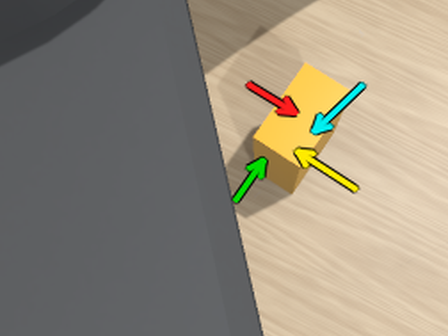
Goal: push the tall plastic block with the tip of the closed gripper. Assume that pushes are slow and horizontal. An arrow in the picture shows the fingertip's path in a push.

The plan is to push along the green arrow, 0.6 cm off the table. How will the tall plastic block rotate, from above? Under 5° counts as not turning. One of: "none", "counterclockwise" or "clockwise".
clockwise
